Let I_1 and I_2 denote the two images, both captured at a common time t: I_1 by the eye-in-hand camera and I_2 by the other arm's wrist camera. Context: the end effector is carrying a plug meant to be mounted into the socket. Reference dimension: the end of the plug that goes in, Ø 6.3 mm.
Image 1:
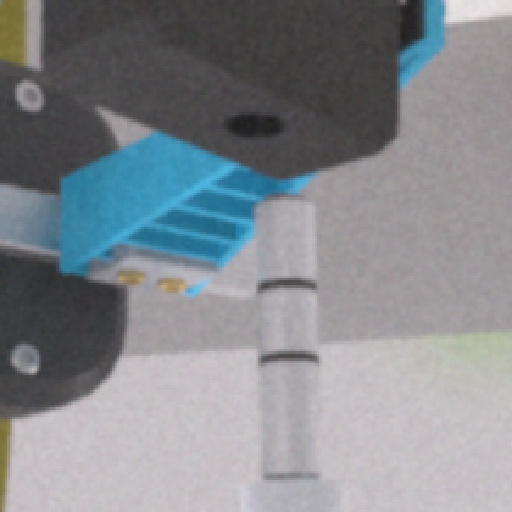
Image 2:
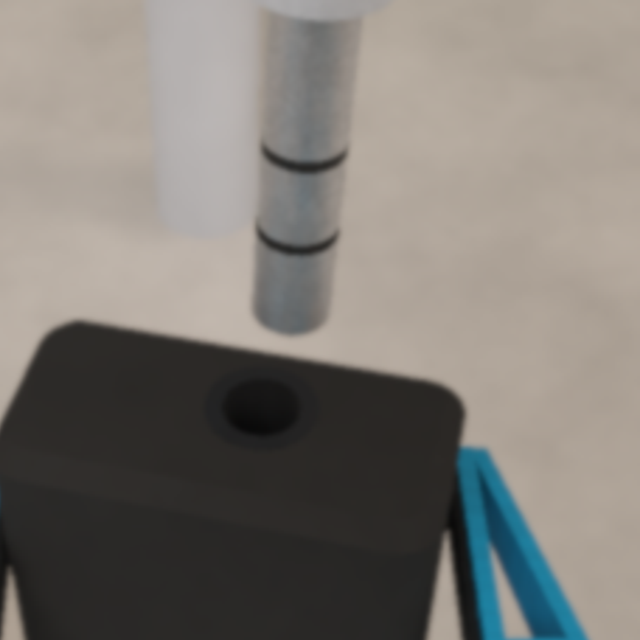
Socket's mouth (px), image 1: (255, 125)
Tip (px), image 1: (284, 199)
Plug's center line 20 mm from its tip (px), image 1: (289, 390)
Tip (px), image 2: (289, 317)
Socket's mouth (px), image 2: (261, 407)
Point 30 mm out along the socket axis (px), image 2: (267, 104)
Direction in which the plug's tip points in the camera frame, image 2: [-0.03, 0.67, 0.74]
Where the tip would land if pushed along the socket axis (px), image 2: (287, 387)
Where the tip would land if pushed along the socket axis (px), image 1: (285, 123)
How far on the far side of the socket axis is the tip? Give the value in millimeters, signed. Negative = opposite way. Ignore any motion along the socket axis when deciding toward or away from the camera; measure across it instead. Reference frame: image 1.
-0.7
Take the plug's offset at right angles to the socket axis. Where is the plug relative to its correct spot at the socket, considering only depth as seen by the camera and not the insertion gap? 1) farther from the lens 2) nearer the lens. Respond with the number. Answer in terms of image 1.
2
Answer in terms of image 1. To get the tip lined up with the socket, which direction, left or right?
Left
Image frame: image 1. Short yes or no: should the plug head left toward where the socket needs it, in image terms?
Yes
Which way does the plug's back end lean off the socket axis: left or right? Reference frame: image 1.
Right
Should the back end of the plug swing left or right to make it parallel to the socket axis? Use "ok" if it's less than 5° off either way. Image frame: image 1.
ok
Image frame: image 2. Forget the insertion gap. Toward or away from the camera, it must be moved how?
Toward the camera
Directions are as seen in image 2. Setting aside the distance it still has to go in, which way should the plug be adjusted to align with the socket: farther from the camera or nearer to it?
Nearer
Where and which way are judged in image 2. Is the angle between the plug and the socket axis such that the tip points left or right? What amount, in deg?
2° left
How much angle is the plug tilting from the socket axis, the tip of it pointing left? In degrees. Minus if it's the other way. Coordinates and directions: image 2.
2
